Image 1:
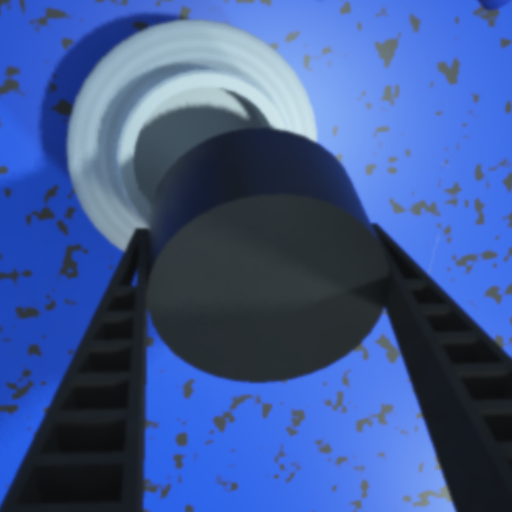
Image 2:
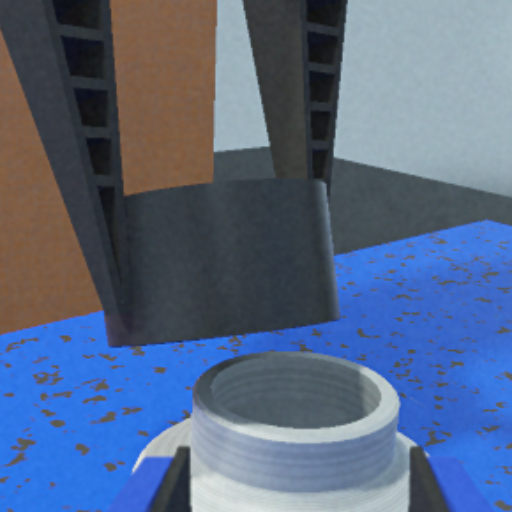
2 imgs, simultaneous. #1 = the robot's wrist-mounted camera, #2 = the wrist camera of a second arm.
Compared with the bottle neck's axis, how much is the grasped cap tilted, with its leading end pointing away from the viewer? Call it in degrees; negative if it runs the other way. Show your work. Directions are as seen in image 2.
If it were straight, the grasped cap would be seen about 69° from end-on
It's seen about 88° from end-on
Its tail end leans 88 - 69 = 19° away from the viewer, so its leading end points toward the viewer
Answer: -19

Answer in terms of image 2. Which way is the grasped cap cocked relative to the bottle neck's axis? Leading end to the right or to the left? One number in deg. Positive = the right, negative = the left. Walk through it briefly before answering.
Leading end at (225, 332)
30 mm back along its center line: (209, 200)
If it were straight, that would be at (229, 202)
The difference has a component of 22.9 px to the left
At about 4.57 px/mm, that's 22.9 / 4.57 = 5.0 mm
Its tail end leans asin(5.0 / 30) = 10° that way, so its leading end points to the right
Answer: 10

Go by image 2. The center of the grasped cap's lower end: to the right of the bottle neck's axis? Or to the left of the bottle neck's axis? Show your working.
Leading end at (225, 332), bottle neck at (296, 389)
Gap along the axis ≈ 11.8 mm
Pushed straight on, it lands at (224, 379)
Its miss has a component of 72.7 px to the left
Scale that way ≈ 4.33 px/mm
Offset = 72.7 / 4.33 = 16.8 mm
Answer: left

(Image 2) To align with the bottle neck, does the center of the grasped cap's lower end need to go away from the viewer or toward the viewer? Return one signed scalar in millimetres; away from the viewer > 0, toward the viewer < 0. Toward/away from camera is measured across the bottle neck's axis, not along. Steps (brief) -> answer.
Image 2: leading end at (225, 332), bottle neck at (296, 389)
Image 1: leading end at (253, 220), bottle neck at (206, 160)
Let g be the gap along the axis, d the offset away from image 2's camera, and s the offset to the right in image 2
s ≈ -16.8 mm
In image 2 it looks 11.8 mm out along the axis: 0.91 g + 0.42 d + 0.02 s = 11.8
In image 1 it looks 3.2 mm across the axis (down is positive): 1.0 d + 0.02 s = 3.2
Solving: g = 11.7 mm, d = 3.5 mm
Answer: -3.5
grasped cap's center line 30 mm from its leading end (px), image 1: (267, 296)
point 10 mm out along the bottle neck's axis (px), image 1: (212, 166)
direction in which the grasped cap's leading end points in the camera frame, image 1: [-0.02, -0.53, 0.85]
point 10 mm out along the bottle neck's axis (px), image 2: (299, 349)
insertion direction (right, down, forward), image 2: [-0.06, 0.92, 0.38]
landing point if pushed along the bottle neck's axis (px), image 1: (243, 210)

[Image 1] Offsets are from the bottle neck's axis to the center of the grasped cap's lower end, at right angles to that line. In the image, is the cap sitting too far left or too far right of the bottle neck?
Right

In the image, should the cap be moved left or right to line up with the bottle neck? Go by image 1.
Left

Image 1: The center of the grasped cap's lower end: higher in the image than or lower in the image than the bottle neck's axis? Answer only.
lower
